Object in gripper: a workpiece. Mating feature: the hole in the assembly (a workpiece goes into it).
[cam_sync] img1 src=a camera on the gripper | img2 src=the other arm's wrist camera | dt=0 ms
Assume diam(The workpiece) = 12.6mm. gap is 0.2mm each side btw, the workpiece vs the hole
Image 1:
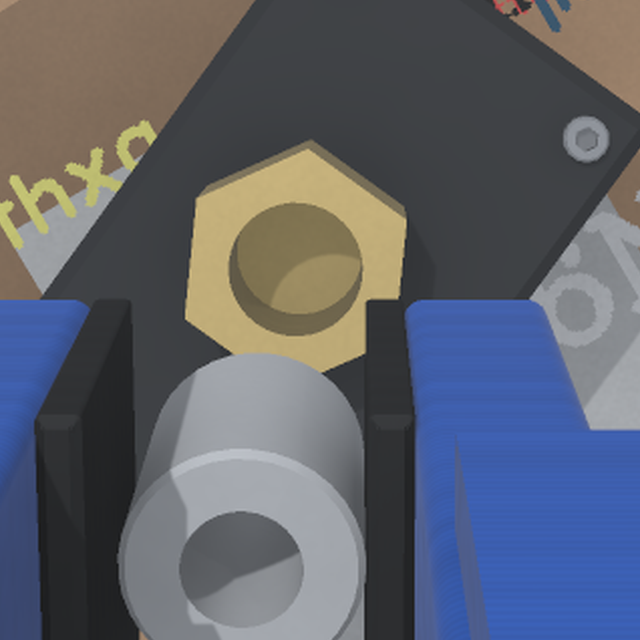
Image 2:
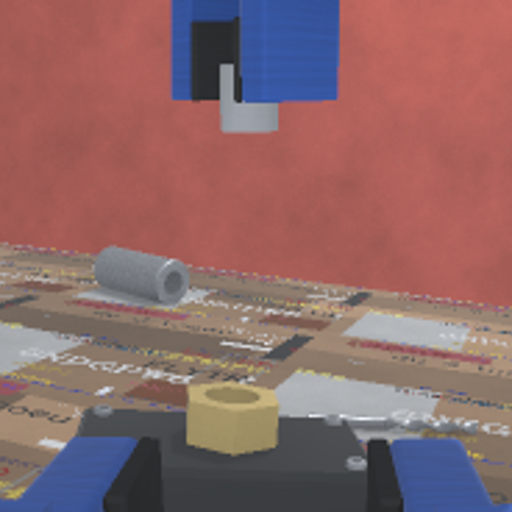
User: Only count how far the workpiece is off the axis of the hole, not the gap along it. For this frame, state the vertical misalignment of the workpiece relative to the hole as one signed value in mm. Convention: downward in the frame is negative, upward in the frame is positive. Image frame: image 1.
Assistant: -1 mm
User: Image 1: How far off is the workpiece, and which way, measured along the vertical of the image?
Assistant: 1 mm toward the bottom
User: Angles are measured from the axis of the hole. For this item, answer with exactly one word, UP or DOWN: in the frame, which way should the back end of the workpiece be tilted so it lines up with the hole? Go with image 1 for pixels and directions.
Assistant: UP
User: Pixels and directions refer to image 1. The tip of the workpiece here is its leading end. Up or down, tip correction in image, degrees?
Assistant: Down 7°
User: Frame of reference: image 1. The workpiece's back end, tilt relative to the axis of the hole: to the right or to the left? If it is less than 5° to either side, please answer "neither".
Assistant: neither
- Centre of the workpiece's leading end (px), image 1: [257, 454]
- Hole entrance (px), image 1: [295, 269]
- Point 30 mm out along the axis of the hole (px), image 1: [280, 332]
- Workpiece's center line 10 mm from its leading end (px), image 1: [247, 528]
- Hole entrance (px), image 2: [232, 395]
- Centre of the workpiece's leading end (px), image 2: [249, 130]
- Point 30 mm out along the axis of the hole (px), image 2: [242, 266]
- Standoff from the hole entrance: 60 mm
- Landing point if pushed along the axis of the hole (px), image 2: [229, 396]
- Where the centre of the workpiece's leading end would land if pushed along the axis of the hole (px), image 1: [296, 280]
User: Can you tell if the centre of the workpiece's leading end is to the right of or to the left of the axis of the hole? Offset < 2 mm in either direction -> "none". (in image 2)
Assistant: none
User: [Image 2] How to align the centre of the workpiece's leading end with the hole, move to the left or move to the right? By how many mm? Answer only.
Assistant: 1 mm right
